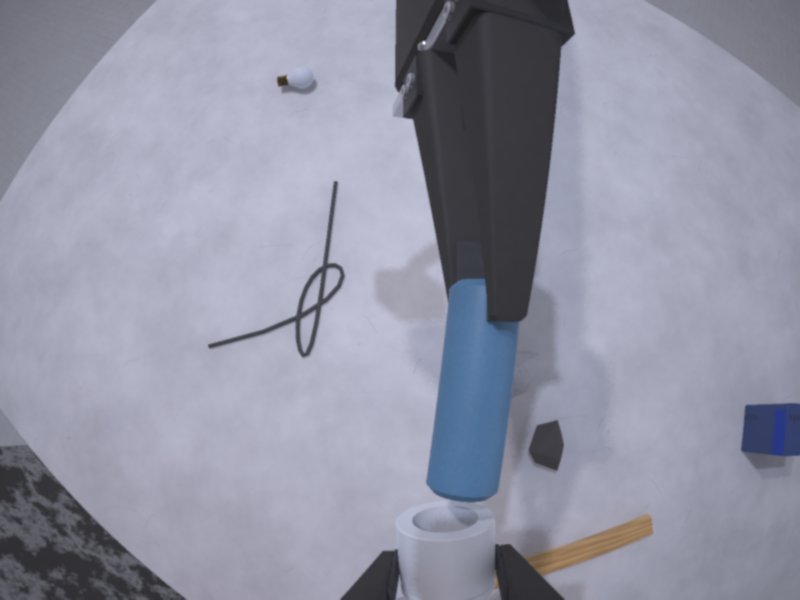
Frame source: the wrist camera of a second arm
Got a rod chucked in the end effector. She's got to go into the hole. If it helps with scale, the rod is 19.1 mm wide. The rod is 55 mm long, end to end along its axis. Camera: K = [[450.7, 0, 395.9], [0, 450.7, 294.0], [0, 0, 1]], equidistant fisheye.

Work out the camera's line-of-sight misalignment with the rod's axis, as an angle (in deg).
73.9 degrees
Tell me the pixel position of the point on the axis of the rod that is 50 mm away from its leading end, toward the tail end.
(484, 305)
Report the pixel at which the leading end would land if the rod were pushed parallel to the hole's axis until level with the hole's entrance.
(462, 534)
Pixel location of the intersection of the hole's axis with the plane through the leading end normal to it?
(443, 480)
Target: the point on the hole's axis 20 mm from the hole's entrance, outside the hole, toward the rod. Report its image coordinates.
(442, 455)
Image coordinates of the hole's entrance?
(445, 518)
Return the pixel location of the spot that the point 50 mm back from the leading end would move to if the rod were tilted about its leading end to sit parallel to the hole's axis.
(450, 303)
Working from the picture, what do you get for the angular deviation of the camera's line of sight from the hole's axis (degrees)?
65.6 degrees
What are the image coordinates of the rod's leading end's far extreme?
(459, 485)
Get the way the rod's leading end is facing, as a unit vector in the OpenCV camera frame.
[-0.12, 0.98, -0.14]
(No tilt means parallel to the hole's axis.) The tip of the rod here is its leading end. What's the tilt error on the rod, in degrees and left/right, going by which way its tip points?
10.3° left
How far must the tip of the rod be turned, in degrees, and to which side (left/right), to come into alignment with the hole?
10.3 degrees, right
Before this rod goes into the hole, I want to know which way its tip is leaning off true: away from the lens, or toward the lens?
Toward the lens
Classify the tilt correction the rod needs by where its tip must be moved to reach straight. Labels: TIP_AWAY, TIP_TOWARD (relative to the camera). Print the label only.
TIP_AWAY
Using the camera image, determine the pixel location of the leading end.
(461, 493)
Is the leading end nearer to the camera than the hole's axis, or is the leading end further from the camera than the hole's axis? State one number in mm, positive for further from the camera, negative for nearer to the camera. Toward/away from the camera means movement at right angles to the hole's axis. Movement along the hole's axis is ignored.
-11.5
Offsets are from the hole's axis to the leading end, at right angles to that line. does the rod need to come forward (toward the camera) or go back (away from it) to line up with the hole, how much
back, 11.5 mm
